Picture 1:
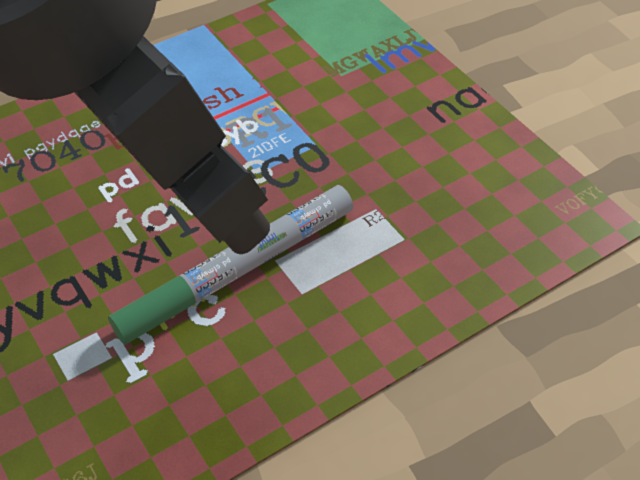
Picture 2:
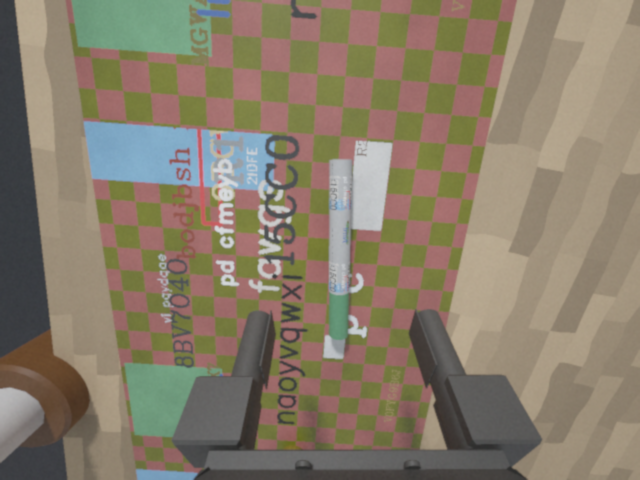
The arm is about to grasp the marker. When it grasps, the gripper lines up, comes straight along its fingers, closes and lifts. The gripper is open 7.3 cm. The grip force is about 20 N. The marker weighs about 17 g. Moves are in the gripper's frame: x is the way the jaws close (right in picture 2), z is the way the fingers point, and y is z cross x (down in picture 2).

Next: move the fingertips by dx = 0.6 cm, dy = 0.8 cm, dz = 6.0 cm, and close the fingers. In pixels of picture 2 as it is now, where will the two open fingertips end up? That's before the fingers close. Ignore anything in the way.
[295, 262] and [394, 261]

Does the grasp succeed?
No.
